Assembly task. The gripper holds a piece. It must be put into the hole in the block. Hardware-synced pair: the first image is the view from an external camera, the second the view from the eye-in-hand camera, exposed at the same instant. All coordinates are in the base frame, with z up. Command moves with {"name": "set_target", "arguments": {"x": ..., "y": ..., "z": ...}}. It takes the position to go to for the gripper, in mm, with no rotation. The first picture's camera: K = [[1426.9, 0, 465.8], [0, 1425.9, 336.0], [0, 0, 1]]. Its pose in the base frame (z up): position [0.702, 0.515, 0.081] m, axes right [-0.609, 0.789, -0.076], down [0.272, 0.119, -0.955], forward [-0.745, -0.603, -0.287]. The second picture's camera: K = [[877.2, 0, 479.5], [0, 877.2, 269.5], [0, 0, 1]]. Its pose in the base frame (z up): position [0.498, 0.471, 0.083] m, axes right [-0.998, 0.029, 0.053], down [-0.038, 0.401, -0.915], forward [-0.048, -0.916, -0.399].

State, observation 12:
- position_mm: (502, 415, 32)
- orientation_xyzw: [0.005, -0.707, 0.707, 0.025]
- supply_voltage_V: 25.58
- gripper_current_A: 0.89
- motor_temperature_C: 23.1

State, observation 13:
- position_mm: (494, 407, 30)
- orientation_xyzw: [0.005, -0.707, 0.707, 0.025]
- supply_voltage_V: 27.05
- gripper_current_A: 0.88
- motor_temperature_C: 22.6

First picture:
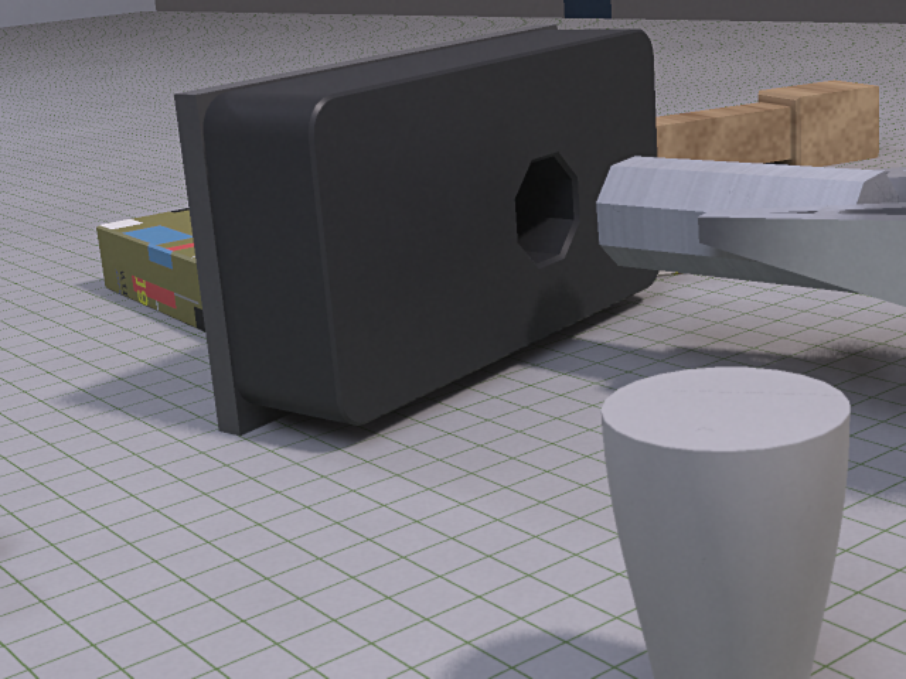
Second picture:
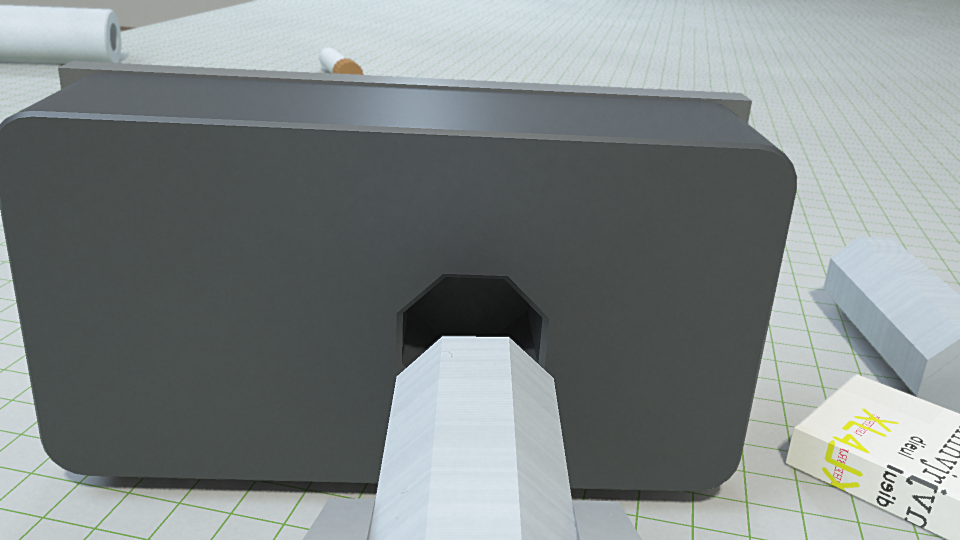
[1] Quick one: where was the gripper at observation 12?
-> (502, 415, 32)
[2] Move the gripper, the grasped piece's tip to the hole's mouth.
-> {"name": "set_target", "arguments": {"x": 494, "y": 390, "z": 29}}
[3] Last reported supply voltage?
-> 27.05 V
